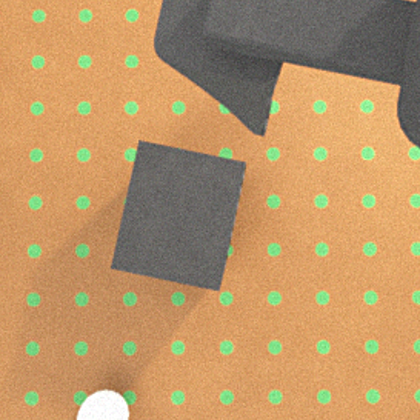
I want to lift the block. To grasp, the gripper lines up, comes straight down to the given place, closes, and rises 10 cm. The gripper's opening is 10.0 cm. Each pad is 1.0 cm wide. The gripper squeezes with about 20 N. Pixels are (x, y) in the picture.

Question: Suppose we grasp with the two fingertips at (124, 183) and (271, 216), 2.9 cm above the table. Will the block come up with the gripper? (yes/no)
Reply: yes
